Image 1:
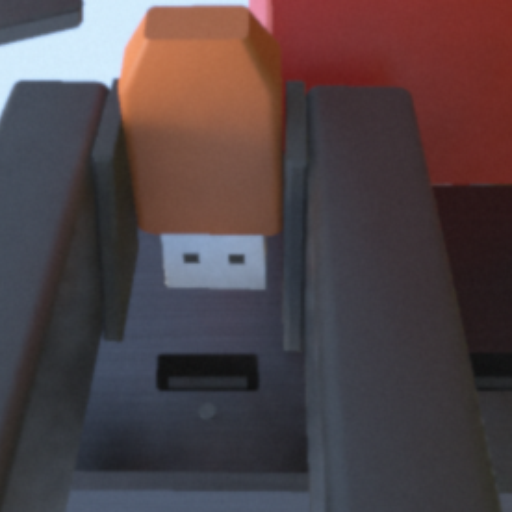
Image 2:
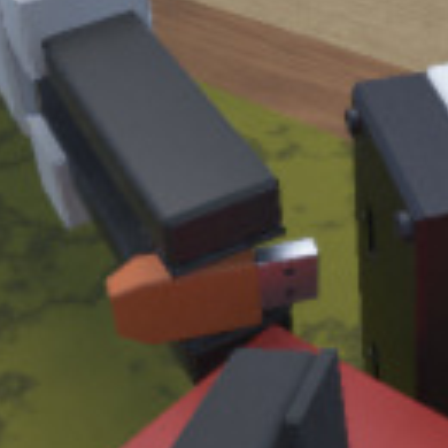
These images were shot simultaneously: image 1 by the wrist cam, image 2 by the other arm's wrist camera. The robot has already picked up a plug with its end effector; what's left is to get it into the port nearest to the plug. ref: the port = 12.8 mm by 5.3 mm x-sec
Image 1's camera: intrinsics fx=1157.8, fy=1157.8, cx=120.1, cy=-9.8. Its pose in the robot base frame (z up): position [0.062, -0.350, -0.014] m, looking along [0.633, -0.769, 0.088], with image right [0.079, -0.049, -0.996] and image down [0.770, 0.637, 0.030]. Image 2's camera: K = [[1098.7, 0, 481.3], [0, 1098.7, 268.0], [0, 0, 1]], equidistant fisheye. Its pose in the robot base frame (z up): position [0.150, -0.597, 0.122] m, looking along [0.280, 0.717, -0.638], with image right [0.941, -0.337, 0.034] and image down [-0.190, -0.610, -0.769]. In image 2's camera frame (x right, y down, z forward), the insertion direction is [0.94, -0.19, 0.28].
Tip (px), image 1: (217,274)
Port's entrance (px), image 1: (207,372)
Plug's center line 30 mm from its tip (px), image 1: (202,92)
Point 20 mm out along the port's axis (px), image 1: (201,272)
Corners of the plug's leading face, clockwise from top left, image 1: (169,258), (267,260), (267,290), (166,288)
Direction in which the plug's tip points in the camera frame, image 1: [0.10, 0.78, 0.61]
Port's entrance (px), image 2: (371,233)
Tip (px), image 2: (316,268)
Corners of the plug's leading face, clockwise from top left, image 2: (312,237), (318,252), (319,298), (314,283)
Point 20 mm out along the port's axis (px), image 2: (271,252)
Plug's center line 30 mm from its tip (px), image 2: (162,298)
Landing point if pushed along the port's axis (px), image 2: (378,256)
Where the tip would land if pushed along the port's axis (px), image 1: (219,334)
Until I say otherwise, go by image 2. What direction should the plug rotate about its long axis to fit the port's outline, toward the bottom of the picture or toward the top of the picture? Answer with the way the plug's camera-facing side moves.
Up
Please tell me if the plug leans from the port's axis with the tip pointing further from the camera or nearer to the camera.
Further
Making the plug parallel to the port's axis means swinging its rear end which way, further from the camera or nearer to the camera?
Further
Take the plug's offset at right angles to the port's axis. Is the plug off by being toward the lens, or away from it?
Toward the lens, 3.2 mm.
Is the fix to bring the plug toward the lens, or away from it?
Away from the lens, 3.2 mm.
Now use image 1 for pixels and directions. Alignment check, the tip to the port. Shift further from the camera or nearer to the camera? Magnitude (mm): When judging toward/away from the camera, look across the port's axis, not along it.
Nearer, 5.4 mm
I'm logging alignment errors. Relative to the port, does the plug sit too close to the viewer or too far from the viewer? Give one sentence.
It sits too far from the viewer.
